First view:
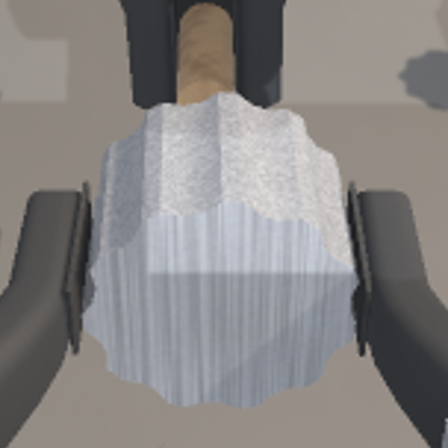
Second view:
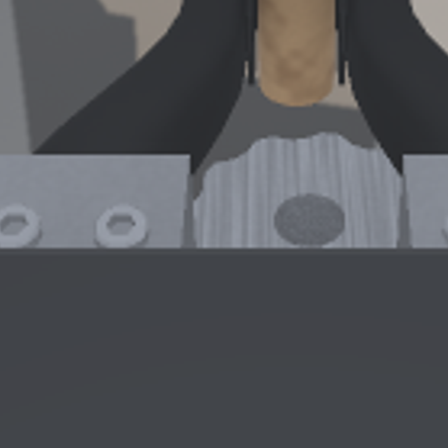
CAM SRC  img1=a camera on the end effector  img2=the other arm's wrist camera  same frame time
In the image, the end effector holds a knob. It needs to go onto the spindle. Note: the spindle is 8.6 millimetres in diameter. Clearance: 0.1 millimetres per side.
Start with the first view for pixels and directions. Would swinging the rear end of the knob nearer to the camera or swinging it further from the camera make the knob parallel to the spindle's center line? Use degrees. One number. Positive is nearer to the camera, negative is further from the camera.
0
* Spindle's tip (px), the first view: (206, 106)
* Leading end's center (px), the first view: (218, 198)
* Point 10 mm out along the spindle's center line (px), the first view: (206, 145)
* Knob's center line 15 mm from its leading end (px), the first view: (220, 273)
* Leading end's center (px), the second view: (309, 220)
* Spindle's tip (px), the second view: (296, 81)
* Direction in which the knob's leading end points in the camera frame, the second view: [-0.01, -0.85, -0.53]
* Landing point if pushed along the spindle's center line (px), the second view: (310, 80)
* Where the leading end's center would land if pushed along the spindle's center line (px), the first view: (216, 106)

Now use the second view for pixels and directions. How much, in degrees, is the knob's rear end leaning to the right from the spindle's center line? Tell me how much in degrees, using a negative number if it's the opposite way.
+1

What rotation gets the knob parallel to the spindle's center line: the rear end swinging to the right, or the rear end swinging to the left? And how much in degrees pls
Left, 1°
